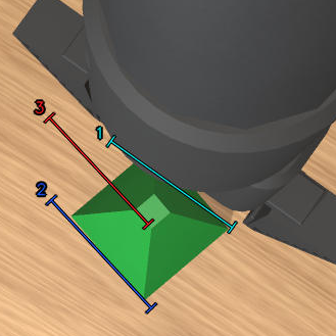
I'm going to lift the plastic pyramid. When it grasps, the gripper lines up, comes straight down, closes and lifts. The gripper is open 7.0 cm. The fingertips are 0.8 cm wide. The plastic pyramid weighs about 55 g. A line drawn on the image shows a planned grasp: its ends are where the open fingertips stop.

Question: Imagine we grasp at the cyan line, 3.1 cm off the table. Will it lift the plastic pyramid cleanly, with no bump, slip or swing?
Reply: No.
